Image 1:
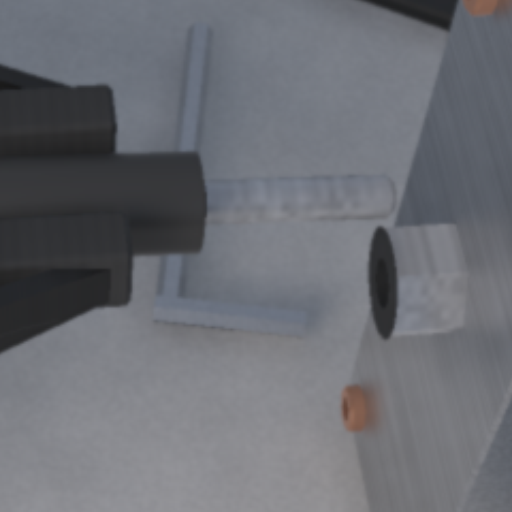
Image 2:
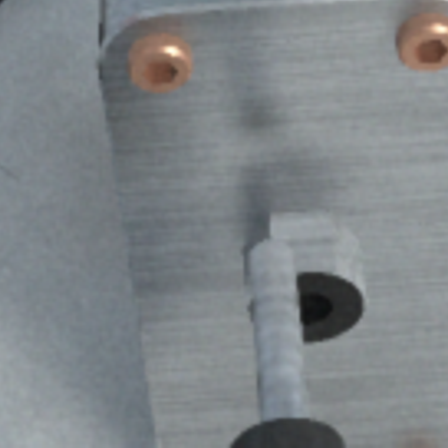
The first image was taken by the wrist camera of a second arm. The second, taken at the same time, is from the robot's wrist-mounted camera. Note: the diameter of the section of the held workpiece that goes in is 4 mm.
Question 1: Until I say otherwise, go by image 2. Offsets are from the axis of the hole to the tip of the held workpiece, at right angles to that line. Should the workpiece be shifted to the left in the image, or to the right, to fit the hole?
It should be shifted to the right.

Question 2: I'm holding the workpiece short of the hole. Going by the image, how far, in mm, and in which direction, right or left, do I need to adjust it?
3 mm, right

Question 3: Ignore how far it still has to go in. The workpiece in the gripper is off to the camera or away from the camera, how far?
To the camera, 9 mm.

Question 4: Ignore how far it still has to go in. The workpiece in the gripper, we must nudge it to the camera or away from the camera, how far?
Away from the camera, 9 mm.
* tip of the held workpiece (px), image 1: (392, 196)
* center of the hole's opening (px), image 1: (382, 283)
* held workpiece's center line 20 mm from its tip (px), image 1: (174, 203)
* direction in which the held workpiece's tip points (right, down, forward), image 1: [0.99, -0.05, 0.13]
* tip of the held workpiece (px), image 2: (270, 250)
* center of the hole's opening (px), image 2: (306, 308)
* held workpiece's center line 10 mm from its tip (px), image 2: (279, 356)
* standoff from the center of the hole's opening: 0 mm
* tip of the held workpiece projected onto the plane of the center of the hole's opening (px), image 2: (270, 248)
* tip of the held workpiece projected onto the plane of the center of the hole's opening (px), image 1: (394, 196)

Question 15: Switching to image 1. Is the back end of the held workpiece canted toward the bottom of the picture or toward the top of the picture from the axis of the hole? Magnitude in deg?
1° up
